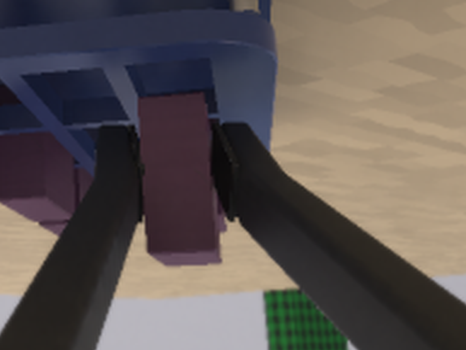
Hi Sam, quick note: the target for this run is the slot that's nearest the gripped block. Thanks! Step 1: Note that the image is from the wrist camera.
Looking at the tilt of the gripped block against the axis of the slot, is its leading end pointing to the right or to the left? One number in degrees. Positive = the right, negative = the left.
-0.3

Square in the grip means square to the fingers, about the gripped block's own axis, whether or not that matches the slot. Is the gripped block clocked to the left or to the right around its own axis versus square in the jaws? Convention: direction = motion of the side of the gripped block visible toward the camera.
Left

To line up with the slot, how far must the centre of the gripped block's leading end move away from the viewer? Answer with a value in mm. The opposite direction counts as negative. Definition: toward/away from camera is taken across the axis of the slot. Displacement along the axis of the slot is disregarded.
-2.2

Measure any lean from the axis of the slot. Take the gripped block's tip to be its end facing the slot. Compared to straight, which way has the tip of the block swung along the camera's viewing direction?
Toward the camera

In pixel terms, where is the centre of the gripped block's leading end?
[177, 115]

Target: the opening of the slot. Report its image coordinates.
[175, 91]

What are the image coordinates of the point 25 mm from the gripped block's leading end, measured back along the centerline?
[186, 239]

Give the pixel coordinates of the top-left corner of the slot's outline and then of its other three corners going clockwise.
[123, 65], [210, 57], [218, 113], [148, 118]

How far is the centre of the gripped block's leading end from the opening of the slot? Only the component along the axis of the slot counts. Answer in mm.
4.4 mm

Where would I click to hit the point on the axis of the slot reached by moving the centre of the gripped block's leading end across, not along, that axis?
[177, 112]

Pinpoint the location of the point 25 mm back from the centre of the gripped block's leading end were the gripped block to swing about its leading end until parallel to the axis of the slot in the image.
[185, 239]

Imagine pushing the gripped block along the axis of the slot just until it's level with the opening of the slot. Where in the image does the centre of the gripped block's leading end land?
[175, 94]
